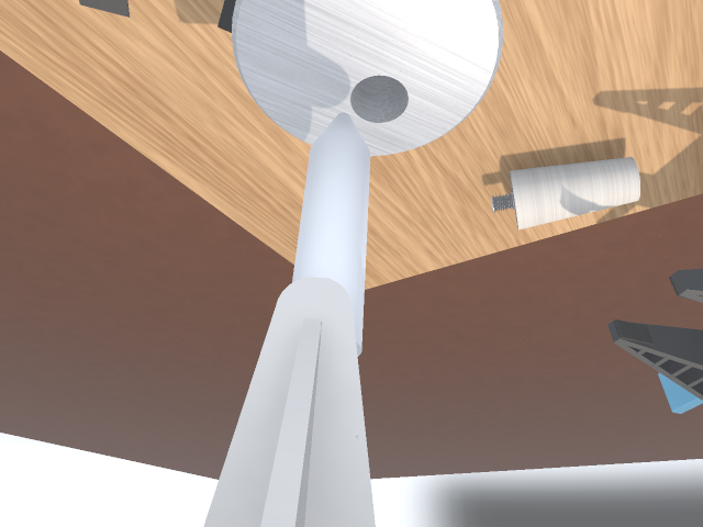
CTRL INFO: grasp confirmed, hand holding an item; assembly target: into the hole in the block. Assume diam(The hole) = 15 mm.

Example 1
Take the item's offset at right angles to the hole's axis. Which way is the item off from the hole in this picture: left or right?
left
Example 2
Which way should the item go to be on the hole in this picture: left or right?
right
